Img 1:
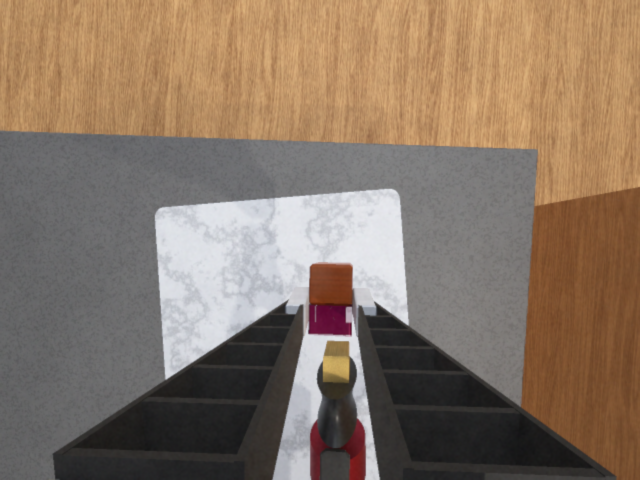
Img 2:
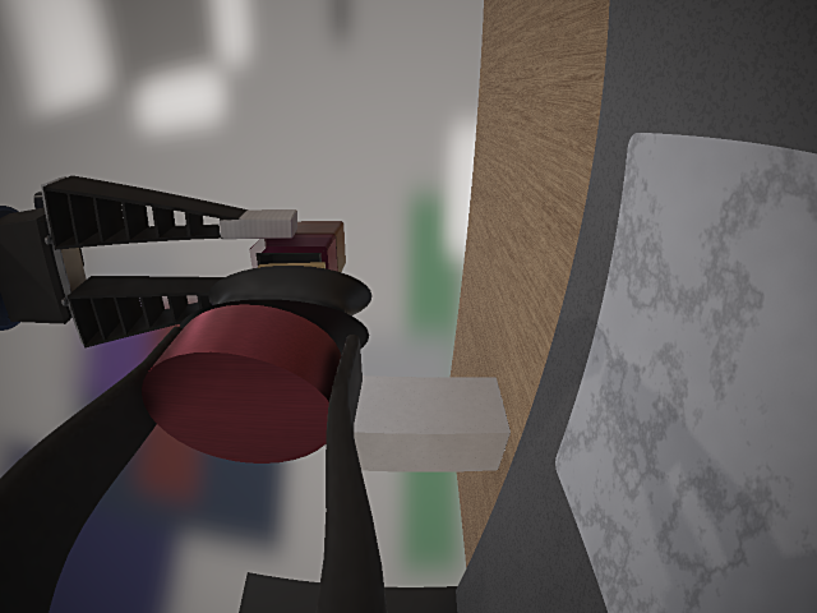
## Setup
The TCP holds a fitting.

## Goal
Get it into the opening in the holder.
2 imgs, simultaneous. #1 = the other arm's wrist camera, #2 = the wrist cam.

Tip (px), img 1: [336, 348]
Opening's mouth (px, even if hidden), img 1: [331, 328]
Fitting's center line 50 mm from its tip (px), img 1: [337, 433]
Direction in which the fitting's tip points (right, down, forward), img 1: [-0.01, -1.00, -0.04]
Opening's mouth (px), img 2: [289, 272]
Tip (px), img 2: [294, 280]
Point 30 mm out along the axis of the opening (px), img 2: [263, 309]
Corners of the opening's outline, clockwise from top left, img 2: [258, 255], [318, 255], [321, 290], [263, 289]
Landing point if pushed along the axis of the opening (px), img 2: [303, 266]
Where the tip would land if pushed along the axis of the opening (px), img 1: [337, 325]
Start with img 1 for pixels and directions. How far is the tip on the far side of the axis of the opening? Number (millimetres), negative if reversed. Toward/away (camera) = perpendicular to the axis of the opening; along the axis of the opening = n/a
6.0
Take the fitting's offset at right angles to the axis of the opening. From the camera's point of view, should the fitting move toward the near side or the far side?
Toward the near side.
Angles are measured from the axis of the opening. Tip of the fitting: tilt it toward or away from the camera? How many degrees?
Away, 5°
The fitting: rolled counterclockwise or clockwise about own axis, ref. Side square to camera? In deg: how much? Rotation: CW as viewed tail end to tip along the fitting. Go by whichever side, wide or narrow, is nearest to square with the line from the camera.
Counterclockwise, 3°
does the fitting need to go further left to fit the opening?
yes
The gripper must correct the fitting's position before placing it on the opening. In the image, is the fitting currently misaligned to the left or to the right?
To the right
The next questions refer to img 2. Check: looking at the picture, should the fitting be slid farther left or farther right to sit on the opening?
Farther left
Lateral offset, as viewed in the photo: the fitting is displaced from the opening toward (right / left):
Right
